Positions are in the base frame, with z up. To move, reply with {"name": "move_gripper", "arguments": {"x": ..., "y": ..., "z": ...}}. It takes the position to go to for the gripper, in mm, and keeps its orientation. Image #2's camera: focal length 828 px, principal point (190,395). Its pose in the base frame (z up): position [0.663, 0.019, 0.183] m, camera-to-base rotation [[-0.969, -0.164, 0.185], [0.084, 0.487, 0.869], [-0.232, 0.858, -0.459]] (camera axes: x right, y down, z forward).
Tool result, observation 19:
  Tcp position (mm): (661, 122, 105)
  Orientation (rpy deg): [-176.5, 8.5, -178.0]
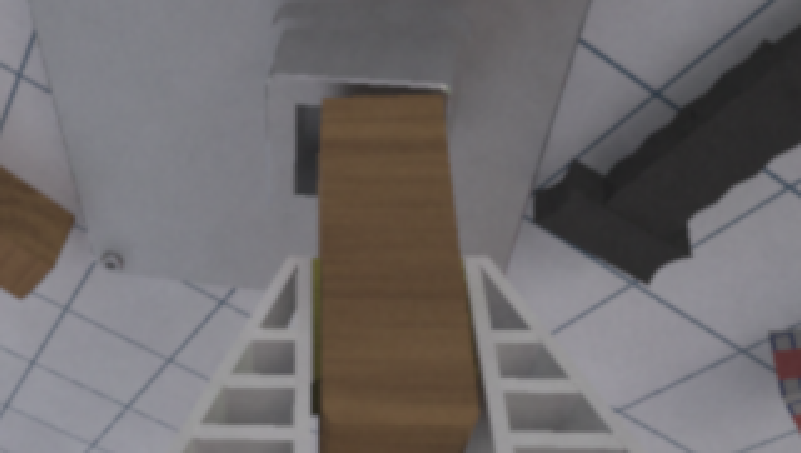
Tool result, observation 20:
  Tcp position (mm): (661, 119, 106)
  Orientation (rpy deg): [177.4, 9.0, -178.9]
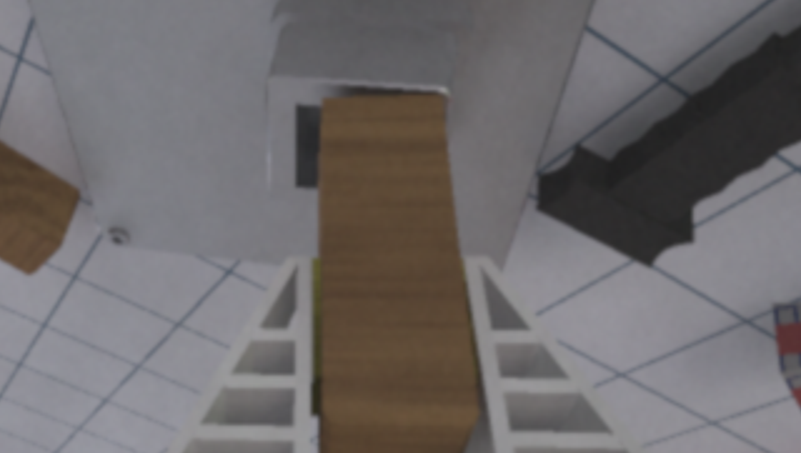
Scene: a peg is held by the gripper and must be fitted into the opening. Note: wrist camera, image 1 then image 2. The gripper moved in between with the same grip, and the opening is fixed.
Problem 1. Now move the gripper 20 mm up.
{"name": "move_gripper", "arguments": {"x": 661, "y": 119, "z": 126}}
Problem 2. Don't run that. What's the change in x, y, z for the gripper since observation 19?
(0, -3, 1)
